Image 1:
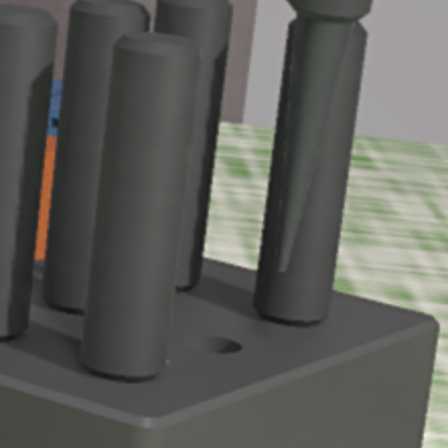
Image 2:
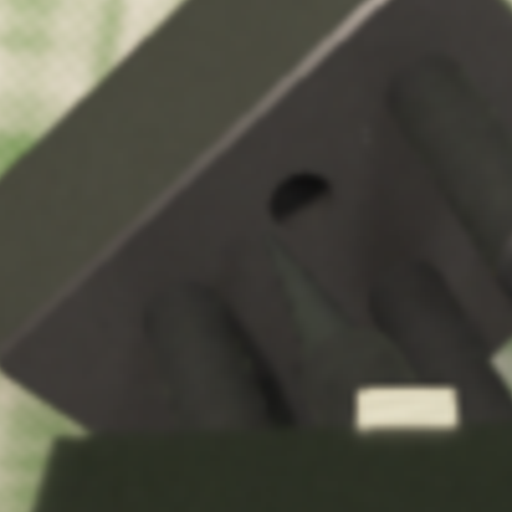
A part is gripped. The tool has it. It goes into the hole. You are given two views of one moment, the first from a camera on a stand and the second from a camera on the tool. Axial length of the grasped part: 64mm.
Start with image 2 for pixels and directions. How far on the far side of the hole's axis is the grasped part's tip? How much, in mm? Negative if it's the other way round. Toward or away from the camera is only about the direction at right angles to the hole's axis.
-4.6
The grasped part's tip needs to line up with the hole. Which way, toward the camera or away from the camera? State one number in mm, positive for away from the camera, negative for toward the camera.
4.6
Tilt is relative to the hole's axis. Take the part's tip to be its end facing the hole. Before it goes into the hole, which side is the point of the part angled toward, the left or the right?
It's angled toward the left.
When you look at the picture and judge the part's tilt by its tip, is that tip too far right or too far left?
The tip is too far left.
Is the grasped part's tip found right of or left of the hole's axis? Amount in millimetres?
left, 4.8 mm
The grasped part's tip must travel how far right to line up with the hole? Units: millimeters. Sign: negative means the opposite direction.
4.8
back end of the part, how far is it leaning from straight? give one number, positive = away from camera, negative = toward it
-7°
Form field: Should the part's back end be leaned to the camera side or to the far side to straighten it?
The back end should be leaned 7° to the far side.
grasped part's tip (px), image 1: (280,269)
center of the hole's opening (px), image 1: (210,344)
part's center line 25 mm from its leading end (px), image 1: (319,50)
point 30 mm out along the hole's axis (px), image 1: (243,76)
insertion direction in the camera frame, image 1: [-0.11, 0.96, 0.27]
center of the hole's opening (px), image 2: (301,201)
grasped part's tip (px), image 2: (267,235)
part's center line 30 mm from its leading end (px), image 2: (350,374)
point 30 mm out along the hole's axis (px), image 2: (384,363)
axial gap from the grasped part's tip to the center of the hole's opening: 9.4 mm
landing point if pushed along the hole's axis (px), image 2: (245,189)
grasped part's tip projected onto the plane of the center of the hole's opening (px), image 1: (269,352)
